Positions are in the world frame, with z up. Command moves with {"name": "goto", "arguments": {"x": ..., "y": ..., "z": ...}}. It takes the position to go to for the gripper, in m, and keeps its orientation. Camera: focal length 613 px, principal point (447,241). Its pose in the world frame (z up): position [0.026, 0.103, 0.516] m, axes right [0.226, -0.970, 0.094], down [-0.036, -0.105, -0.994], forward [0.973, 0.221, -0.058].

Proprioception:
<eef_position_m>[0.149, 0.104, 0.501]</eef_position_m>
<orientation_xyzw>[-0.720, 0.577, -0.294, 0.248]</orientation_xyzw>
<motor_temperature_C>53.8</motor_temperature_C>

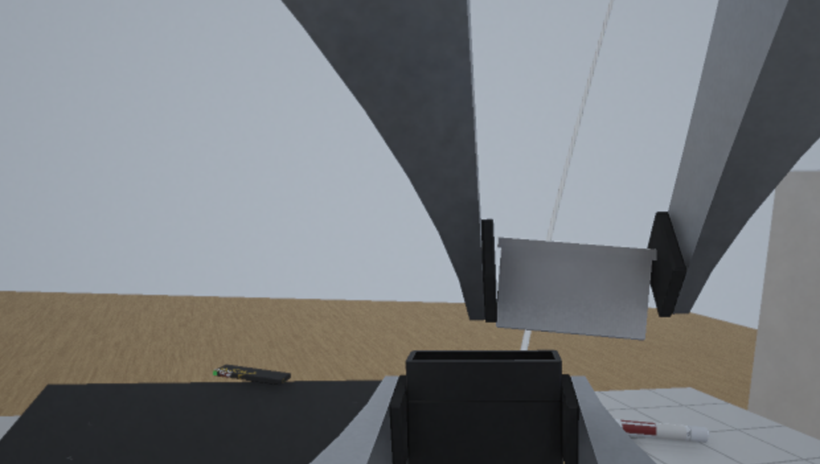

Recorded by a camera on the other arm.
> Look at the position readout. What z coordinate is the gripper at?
0.501 m

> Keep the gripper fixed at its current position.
{"name": "goto", "arguments": {"x": 0.149, "y": 0.104, "z": 0.501}}

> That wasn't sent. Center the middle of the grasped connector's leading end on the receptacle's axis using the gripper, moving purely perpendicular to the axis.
{"name": "goto", "arguments": {"x": 0.152, "y": 0.121, "z": 0.499}}

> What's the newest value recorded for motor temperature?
53.8 C
